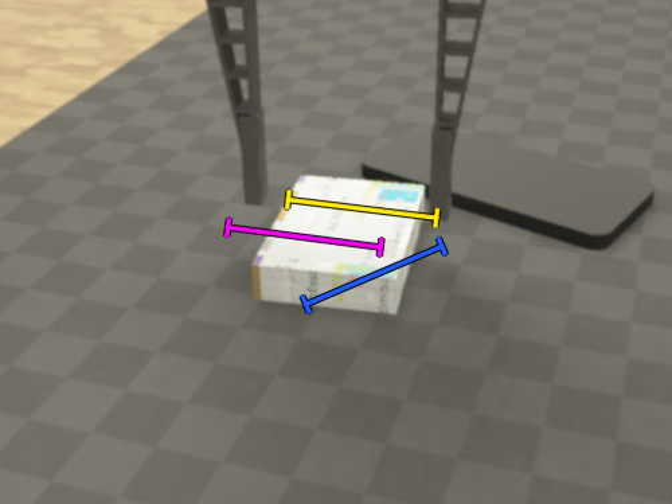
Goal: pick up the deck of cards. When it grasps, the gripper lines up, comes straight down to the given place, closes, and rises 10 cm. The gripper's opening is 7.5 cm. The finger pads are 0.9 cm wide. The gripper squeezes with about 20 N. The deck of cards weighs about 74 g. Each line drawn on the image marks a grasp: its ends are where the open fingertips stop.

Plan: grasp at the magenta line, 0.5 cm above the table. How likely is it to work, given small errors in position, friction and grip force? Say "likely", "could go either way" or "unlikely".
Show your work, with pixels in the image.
Open fingertips: (228, 227) and (380, 247)
Way in: a finger hits the deck of cards at (380, 229).
Answer: unlikely
